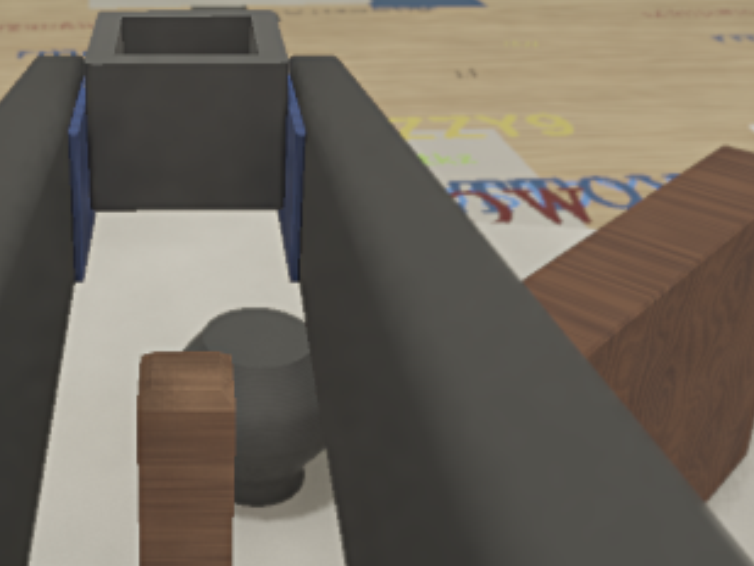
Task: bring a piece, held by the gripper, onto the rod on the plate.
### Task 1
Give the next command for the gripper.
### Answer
Shift the piece 14 mm away from the camera. Then push it straight on.

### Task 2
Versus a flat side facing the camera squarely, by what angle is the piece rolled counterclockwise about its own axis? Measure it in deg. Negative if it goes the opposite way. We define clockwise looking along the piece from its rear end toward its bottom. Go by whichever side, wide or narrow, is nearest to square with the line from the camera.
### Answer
0

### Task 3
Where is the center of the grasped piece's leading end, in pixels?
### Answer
(187, 173)

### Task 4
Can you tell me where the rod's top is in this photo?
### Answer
(185, 370)

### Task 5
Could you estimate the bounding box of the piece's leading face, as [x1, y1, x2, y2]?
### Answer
[89, 139, 285, 213]

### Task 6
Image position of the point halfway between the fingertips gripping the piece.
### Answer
(186, 115)

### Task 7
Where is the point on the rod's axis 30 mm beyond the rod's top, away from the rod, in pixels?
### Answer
(185, 179)

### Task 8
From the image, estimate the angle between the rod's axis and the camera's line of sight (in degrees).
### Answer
56 deg

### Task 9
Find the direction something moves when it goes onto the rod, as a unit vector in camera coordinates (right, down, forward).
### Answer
[0.00, 0.93, 0.37]

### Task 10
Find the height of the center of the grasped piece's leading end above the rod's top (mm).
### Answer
37 mm

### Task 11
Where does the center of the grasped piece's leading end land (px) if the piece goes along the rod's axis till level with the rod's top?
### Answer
(187, 429)
